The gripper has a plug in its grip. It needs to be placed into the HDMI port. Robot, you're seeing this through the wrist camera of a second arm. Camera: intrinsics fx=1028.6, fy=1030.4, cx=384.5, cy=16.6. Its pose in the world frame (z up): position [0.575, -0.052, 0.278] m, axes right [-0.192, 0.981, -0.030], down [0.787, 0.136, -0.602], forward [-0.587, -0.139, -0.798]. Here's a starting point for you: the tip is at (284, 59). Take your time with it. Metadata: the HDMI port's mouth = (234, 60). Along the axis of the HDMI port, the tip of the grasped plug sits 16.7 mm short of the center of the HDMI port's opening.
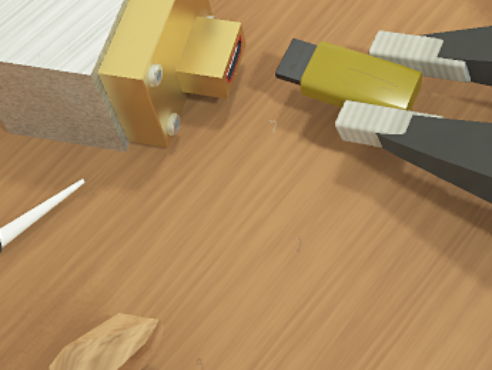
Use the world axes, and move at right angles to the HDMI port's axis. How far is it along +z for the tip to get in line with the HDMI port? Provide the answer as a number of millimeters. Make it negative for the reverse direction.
-4.2
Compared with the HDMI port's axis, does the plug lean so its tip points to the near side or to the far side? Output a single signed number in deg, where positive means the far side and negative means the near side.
4.4
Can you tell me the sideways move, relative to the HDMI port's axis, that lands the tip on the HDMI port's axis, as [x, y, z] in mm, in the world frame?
[0.5, 0.0, -4.2]
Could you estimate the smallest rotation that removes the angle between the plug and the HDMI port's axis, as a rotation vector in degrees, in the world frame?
[1, 0, 10]
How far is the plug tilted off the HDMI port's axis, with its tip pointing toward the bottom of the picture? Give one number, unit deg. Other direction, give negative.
-8.5
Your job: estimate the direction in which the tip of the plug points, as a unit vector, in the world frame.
[-0.17, -0.99, 0.02]
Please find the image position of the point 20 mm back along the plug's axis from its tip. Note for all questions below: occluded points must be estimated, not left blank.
(344, 77)
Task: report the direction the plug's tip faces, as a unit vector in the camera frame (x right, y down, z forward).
[-0.94, -0.27, 0.22]
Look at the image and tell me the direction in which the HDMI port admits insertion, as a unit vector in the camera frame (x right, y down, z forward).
[-0.98, -0.14, 0.14]
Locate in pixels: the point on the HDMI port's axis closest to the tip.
(285, 68)
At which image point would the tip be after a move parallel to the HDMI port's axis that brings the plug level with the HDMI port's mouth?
(233, 51)
